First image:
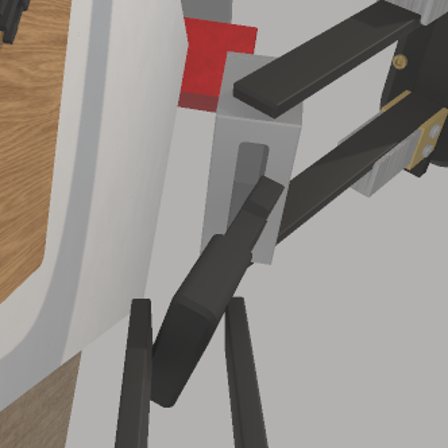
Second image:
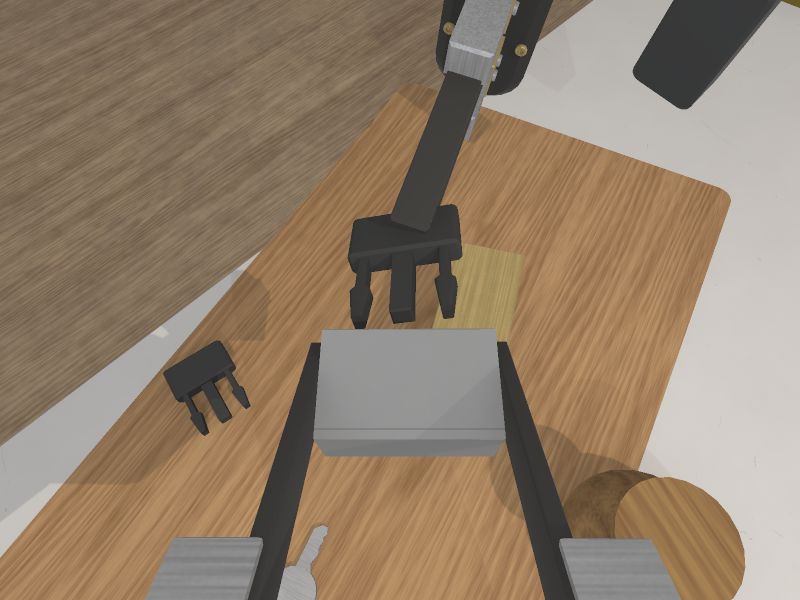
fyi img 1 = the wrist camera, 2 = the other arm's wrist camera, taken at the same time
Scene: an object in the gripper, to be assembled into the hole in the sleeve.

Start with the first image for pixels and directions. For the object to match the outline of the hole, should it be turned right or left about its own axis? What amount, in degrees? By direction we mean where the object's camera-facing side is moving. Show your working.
Across its leading end, its midline runs from (242, 217) to (264, 228)
Matched to the hole, that would run from (241, 218) to (264, 226)
So it's rolled about 11° right
Final answer: left, 11°
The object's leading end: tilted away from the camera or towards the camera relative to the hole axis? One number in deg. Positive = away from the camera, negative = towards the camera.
2
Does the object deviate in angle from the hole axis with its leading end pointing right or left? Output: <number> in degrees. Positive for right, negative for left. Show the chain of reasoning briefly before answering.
Leading end at (253, 222)
30 mm back along its center line: (200, 311)
If it were straight, that would be at (242, 325)
The difference has a component of 44.1 px left
At about 5.08 px/mm, that's 44.1 / 5.08 = 8.7 mm
Its back end leans asin(8.7 / 30) = 17° that way, so its leading end points right
Final answer: 17
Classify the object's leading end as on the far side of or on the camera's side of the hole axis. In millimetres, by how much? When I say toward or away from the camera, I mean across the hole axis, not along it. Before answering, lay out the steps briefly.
The first image: leading end at (253, 222), hole at (245, 197)
The second image: leading end at (402, 317), hole at (408, 342)
Let g be the gap along the axis, d the offset away from the first image's camera, and s the offset to the right in the first image
s ≈ 2.3 mm
In the first image it looks 5.6 mm out along the axis: 0.65 g + 0.76 d - 0.01 s = 5.6
In the second image it looks 6.9 mm out along the axis: 0.92 g + 0.02 d + 0.4 s = 6.9
Solving: g = 6.5 mm, d = 1.9 mm
Final answer: far side, 1.9 mm
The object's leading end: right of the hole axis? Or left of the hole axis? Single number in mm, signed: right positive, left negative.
2.3
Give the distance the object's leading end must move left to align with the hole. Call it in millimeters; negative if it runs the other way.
2.3
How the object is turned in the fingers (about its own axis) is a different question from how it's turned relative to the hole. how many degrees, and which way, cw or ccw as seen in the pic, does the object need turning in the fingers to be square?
17° ccw
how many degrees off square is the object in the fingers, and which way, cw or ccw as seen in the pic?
17° cw
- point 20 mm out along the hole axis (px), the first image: (238, 258)
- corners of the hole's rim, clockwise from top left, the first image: (239, 140), (270, 144), (251, 246), (224, 242)
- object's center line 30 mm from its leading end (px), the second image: (404, 246)
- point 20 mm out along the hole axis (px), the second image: (408, 278)
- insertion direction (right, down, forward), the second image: [-0.01, 0.88, -0.48]
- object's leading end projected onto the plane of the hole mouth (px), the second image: (402, 339)
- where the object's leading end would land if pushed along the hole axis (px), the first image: (255, 204)
